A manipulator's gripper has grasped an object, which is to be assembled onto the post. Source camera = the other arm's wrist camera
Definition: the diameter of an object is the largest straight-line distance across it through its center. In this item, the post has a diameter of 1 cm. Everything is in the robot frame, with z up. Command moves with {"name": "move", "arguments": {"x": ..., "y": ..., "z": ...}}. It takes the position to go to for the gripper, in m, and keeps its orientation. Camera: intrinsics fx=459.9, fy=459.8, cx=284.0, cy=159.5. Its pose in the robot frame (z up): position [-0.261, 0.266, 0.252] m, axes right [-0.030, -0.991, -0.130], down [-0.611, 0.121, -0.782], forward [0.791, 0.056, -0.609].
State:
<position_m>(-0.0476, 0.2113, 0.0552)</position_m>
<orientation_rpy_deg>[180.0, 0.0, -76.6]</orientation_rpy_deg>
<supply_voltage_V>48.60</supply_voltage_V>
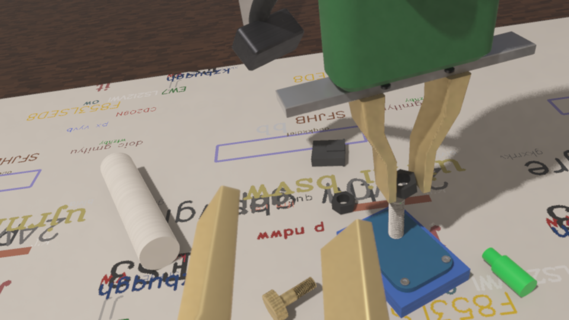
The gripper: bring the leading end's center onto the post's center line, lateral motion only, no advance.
{"name": "move", "arguments": {"x": -0.0492, "y": 0.2155, "z": 0.0552}}
